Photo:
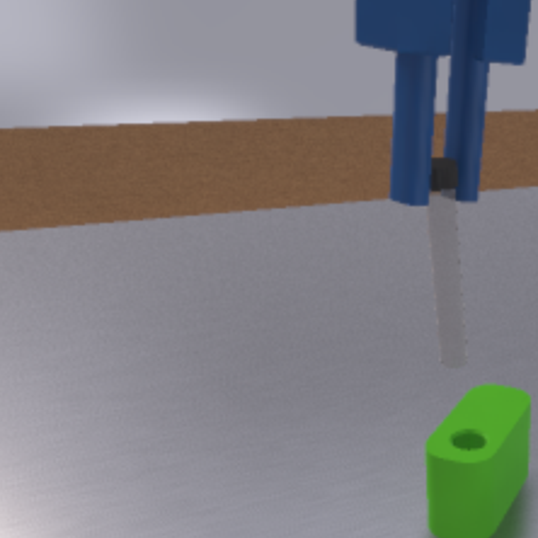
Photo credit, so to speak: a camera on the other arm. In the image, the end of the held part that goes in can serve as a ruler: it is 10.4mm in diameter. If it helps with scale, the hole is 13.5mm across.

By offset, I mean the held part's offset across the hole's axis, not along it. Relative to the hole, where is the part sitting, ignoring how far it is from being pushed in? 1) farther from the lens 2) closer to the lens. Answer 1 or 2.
1
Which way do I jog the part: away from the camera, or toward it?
toward
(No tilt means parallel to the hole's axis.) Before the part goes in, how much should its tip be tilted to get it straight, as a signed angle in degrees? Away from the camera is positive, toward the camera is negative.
-3°
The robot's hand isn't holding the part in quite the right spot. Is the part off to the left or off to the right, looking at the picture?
It's off to the left.
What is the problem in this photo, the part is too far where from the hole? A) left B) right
A
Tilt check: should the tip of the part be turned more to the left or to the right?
left
